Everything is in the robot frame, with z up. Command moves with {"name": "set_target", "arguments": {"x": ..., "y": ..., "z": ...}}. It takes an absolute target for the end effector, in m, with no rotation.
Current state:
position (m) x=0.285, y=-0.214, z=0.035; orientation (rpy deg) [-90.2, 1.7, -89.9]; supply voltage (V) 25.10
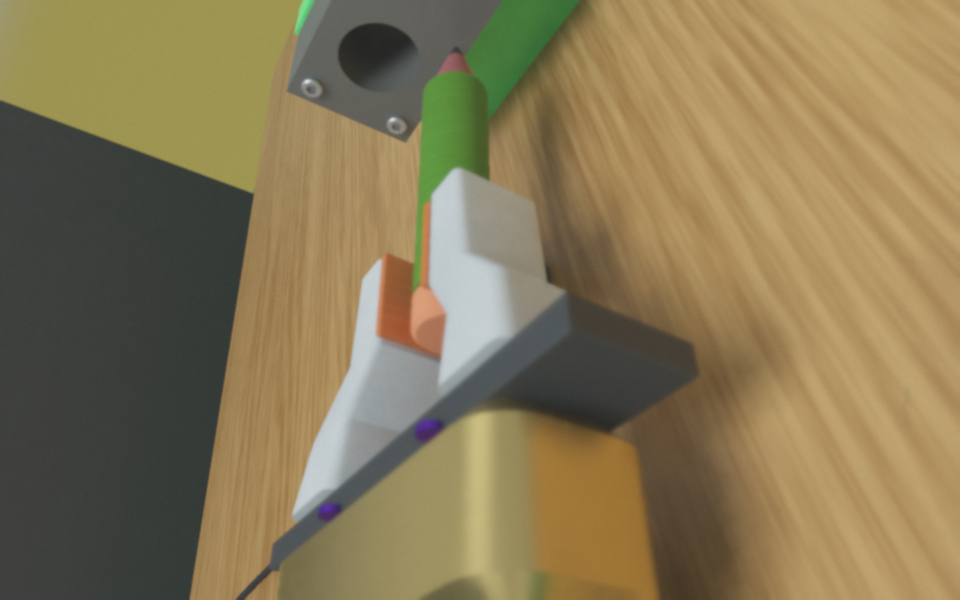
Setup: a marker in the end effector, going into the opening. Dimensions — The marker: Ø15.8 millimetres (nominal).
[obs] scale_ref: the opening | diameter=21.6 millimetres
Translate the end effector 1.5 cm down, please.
{"name": "set_target", "arguments": {"x": 0.285, "y": -0.214, "z": 0.020}}
